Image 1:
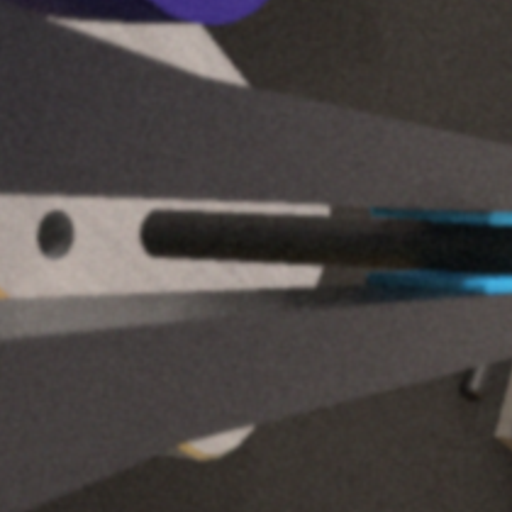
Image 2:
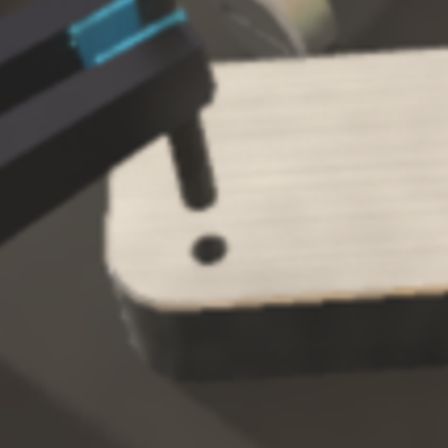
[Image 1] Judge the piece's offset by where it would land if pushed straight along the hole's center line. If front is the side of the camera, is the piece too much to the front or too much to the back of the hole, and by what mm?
Too much to the back, 1.0 mm.

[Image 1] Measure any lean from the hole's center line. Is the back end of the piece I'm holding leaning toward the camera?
No.

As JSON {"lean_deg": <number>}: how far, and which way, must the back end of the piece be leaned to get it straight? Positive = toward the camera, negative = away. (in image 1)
{"lean_deg": 2}

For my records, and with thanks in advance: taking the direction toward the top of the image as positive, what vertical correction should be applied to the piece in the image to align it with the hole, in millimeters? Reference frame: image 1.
-1.0 mm

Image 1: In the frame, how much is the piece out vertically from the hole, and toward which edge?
1.0 mm, toward the top edge
